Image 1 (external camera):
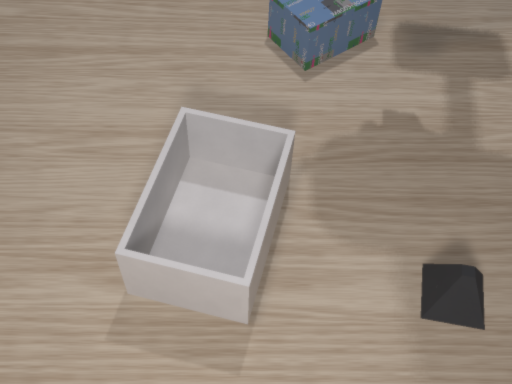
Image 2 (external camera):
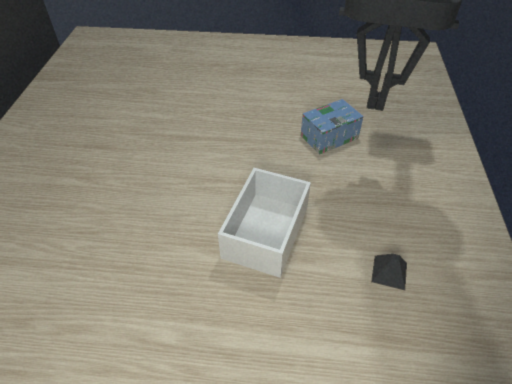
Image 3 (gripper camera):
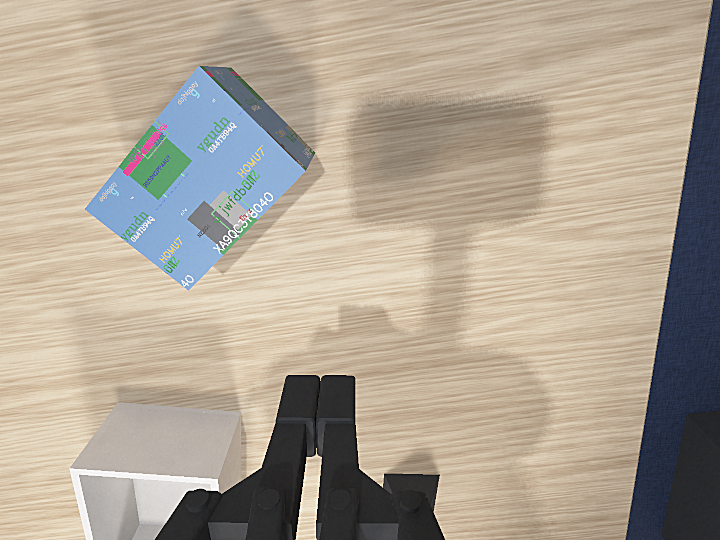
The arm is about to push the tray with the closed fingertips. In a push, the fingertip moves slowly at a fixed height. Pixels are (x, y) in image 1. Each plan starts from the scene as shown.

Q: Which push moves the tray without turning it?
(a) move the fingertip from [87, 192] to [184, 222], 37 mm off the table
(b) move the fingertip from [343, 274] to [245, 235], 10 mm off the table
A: (b)
